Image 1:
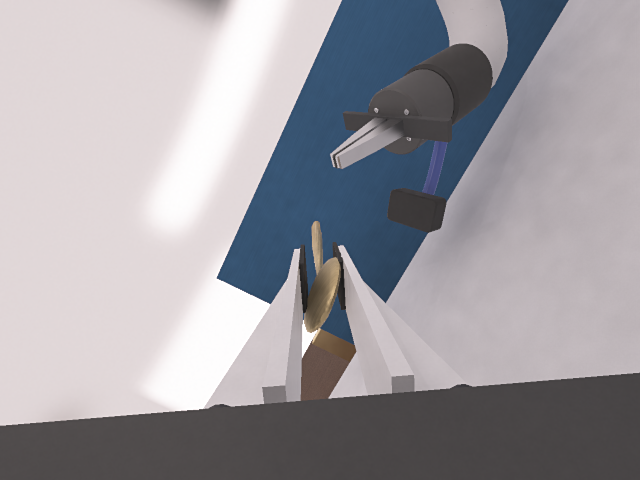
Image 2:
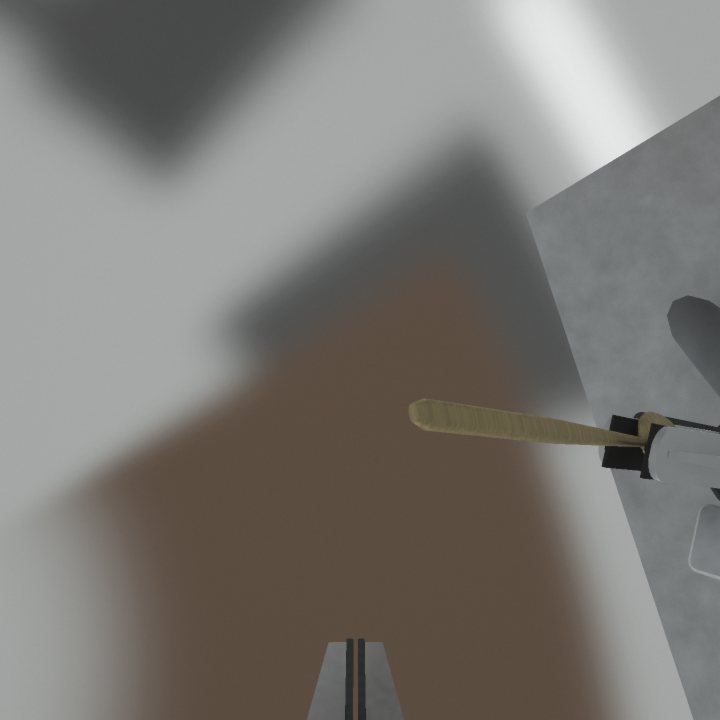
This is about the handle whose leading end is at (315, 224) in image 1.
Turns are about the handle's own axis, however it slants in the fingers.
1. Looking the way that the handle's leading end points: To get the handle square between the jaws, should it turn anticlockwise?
Yes

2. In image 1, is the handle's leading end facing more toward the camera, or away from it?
Away

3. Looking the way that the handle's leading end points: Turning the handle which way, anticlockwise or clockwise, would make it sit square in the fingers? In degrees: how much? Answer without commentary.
Anticlockwise, 30.7°

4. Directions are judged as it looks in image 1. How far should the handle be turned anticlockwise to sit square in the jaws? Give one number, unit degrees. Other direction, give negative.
+30.7

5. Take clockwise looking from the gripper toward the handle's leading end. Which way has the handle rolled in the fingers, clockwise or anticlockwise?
Clockwise
